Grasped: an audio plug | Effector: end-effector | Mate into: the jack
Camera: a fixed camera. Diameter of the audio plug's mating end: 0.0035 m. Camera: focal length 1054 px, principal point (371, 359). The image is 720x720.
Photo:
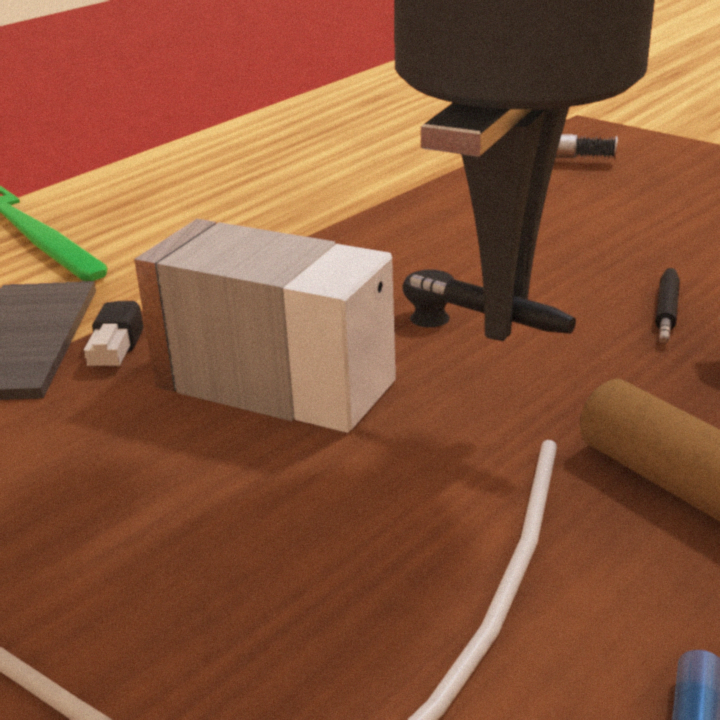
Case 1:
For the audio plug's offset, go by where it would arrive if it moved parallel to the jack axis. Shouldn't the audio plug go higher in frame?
No
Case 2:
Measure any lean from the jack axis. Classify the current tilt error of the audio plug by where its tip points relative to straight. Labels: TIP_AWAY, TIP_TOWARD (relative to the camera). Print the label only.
TIP_AWAY
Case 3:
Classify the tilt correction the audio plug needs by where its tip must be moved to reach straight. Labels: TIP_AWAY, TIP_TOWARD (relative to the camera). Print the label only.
TIP_TOWARD
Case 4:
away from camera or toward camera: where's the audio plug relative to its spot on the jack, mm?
away from camera, 2 mm
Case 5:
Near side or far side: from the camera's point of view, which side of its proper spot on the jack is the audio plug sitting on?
Far side
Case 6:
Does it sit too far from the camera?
Yes.
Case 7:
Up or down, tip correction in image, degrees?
Down 5°
